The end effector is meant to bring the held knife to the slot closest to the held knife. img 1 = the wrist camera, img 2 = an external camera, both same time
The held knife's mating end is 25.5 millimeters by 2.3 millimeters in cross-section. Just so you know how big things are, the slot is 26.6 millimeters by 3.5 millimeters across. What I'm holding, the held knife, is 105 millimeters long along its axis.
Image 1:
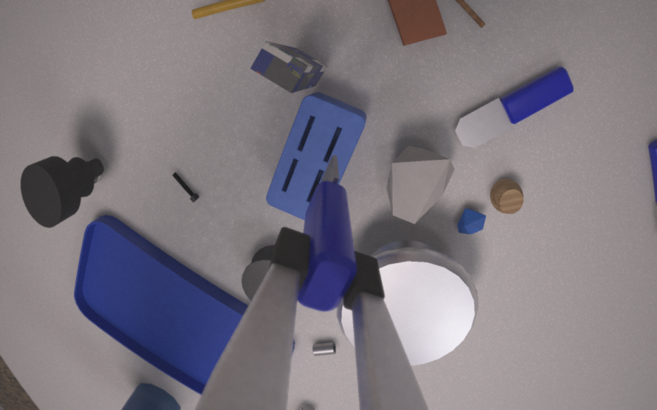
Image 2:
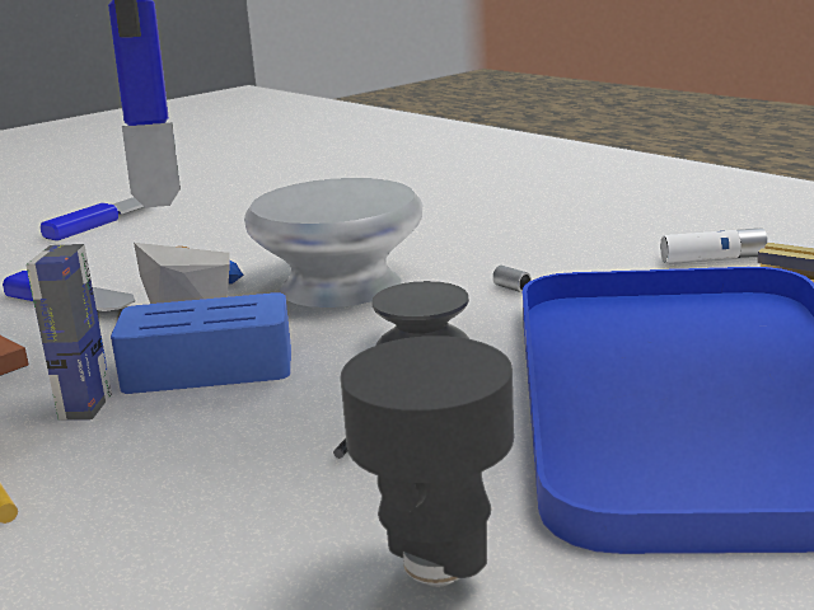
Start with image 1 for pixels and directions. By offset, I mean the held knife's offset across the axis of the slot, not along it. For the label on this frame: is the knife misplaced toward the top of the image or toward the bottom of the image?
Bottom

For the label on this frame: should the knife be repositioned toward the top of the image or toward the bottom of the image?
Top

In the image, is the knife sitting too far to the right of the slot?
Yes

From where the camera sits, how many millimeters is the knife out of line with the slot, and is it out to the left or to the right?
3.3 mm, to the right

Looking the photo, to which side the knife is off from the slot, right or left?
Right

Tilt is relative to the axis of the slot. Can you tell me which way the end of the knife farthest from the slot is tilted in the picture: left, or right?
Right

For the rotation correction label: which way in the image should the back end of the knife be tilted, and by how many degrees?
Left, 8°

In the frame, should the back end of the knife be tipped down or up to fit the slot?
up

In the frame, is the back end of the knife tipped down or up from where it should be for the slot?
down
